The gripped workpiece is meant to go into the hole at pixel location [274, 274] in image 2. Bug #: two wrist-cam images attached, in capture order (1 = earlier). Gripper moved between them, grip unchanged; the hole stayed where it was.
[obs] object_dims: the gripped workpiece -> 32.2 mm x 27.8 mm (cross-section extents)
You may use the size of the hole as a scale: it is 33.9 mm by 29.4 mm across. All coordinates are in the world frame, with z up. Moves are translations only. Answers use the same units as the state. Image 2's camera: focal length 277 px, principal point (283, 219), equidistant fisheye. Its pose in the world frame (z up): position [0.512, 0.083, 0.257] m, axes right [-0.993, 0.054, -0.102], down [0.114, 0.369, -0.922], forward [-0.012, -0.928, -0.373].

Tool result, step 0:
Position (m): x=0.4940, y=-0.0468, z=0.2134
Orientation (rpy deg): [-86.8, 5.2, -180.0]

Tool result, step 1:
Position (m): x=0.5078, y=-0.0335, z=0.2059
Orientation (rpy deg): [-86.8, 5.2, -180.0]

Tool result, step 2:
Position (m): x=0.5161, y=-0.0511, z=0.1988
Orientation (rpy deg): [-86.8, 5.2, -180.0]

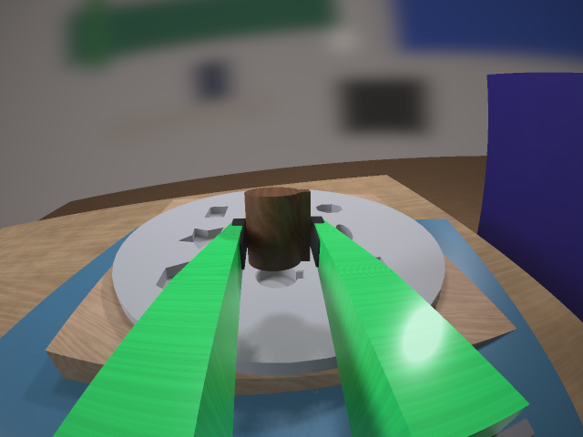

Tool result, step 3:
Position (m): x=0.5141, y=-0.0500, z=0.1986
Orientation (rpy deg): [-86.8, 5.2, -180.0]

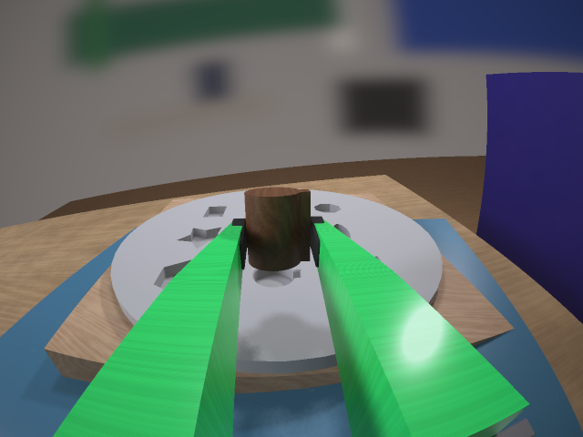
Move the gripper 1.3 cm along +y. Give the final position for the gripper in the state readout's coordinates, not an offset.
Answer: x=0.5141, y=-0.0370, z=0.1986
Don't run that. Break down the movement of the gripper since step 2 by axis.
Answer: x=-0.0020, y=0.0011, z=-0.0002
